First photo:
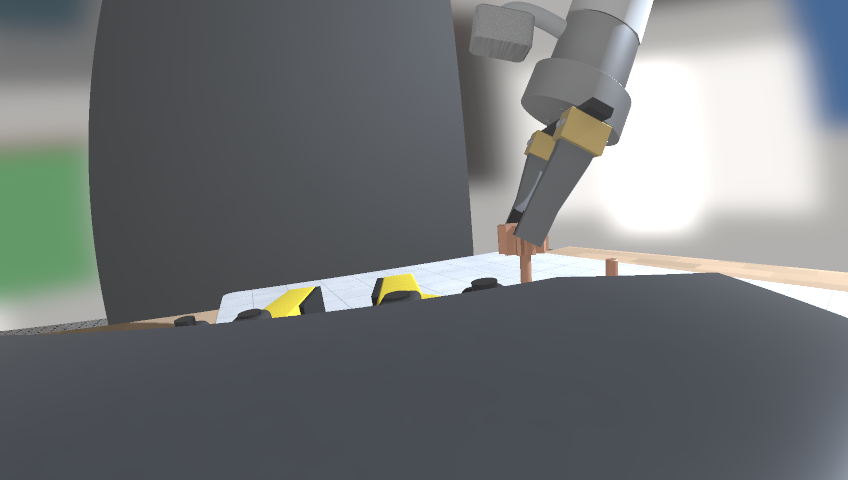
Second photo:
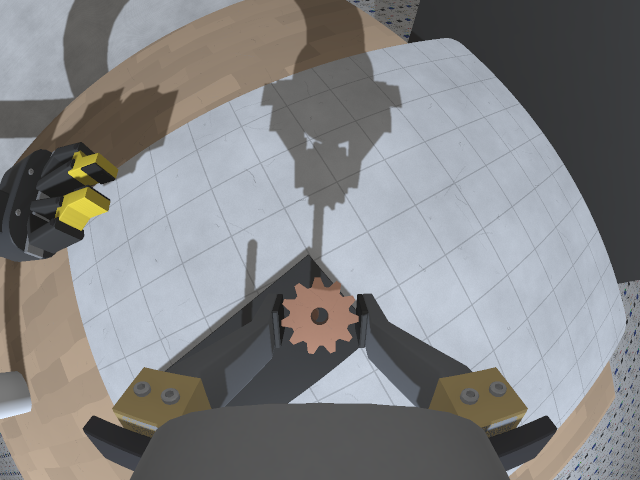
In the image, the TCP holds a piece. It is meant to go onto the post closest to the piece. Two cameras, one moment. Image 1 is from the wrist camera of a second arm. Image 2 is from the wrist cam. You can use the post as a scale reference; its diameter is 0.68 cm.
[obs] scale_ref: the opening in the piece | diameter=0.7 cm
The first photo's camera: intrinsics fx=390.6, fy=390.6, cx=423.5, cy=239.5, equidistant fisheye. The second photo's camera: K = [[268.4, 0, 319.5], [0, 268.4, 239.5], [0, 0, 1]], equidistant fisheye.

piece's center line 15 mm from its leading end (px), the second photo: [319, 316]
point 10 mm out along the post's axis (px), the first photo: [524, 236]
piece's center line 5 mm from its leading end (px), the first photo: [523, 243]
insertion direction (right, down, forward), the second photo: [0.00, 0.24, 0.97]
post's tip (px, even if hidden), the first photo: [525, 252]
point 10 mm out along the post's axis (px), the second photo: [310, 315]
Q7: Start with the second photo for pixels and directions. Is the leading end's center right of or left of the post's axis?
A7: right
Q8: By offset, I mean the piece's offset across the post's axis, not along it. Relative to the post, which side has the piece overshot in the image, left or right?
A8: Right
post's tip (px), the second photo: [311, 314]
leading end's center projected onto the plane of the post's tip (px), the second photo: [319, 314]
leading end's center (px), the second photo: [319, 314]
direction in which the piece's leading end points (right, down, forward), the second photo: [0.00, 0.24, 0.97]
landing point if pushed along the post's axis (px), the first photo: [523, 252]
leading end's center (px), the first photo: [523, 251]
